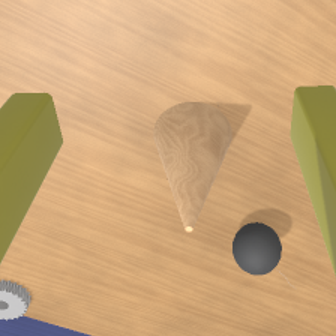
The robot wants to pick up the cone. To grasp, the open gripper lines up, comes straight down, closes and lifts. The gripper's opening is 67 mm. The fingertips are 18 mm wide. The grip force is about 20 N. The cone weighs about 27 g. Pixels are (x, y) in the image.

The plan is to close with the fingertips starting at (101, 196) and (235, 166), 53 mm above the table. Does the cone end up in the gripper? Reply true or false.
false
